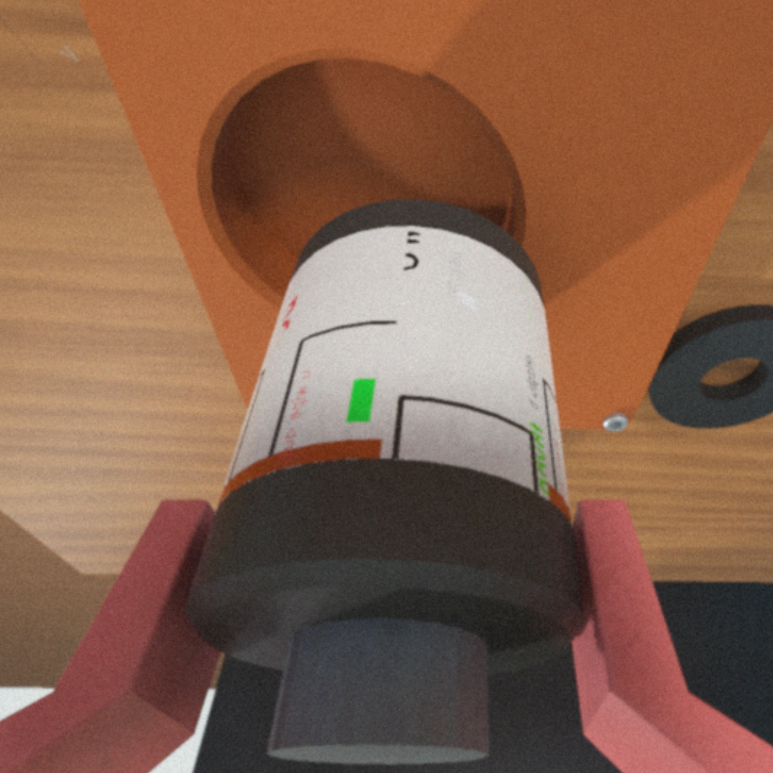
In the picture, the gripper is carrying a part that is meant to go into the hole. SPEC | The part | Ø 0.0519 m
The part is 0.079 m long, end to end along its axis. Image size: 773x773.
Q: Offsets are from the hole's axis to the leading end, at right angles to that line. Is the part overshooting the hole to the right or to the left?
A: right

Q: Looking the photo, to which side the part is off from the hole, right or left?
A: Right

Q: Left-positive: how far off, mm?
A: -13 mm

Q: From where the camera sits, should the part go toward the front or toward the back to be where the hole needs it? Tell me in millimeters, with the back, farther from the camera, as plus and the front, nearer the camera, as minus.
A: -11 mm

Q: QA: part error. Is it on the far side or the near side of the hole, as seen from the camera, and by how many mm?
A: Far side, 11 mm

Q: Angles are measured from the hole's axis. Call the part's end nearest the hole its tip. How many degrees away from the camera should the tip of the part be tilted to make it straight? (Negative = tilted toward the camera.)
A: 2°

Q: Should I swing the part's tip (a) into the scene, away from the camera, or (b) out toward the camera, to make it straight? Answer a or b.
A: a

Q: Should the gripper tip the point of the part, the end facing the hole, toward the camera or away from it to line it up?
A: Away from it
